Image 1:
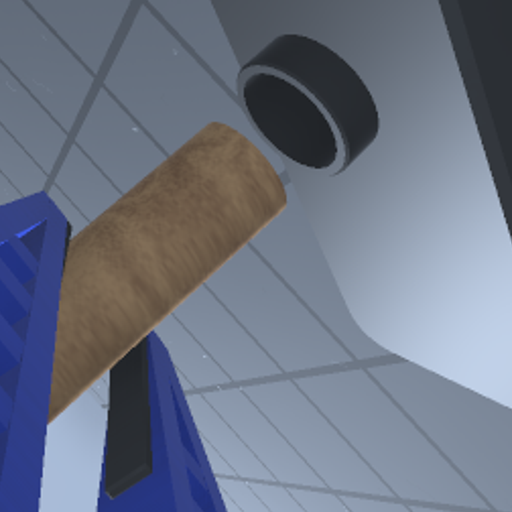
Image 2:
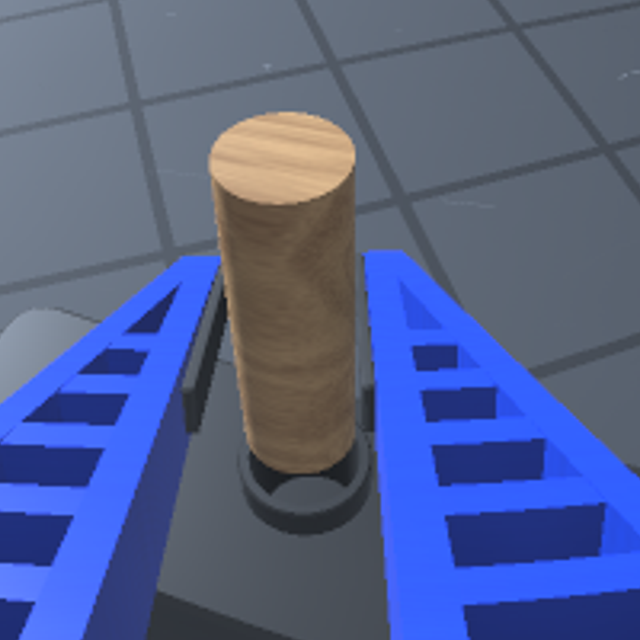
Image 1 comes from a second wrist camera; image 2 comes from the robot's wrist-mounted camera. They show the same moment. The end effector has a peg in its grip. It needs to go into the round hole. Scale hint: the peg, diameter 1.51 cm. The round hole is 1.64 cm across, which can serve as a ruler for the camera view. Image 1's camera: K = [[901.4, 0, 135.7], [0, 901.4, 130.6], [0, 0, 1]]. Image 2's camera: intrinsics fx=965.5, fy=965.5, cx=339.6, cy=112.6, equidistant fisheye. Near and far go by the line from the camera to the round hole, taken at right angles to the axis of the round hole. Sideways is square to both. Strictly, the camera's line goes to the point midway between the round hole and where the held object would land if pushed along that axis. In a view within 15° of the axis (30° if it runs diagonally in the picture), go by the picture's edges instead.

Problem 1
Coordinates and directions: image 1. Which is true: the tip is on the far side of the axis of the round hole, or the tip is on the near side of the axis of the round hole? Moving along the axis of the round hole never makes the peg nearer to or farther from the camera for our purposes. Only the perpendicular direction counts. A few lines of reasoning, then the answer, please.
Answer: Image 1: tip at (244, 167), round hole at (288, 121)
Image 2: tip at (300, 428), round hole at (304, 456)
Let g be the gap along the axis, d the offset away from image 1's camera, and s the offset downward in image 1
s ≈ 0.4 mm
In image 1 it looks 8.3 mm out along the axis: 0.87 g + 0.49 d = 8.3
In image 2 it looks 3.9 mm out along the axis: 0.49 g + 0.85 d - 0.18 s = 3.9
Solving: g = 10.2 mm, d = -1.2 mm
Answer: near side

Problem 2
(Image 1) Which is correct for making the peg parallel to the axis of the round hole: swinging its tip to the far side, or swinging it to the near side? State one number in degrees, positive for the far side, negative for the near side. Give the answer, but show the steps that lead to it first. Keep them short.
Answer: If it were straight, the peg would be seen about 65° from end-on
It's seen about 69° from end-on
Its back end leans 69 - 65 = 4° to the far side, so its tip points to the near side
Answer: 4

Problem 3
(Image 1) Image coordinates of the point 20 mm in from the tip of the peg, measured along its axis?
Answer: (133, 264)

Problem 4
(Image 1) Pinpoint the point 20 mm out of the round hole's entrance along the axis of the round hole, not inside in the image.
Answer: (189, 213)

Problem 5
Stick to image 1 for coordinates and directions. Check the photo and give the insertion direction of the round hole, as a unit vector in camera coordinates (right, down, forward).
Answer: [0.71, -0.60, 0.37]

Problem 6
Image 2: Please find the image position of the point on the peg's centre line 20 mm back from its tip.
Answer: (293, 335)

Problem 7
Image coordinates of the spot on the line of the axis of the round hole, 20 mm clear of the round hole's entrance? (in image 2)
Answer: (297, 381)

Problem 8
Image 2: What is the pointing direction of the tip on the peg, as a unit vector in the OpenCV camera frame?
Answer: [0.01, 0.81, 0.59]

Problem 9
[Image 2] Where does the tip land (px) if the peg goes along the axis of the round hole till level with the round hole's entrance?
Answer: (304, 464)

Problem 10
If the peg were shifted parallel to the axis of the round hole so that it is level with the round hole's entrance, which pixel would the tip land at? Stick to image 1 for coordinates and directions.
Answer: (294, 120)
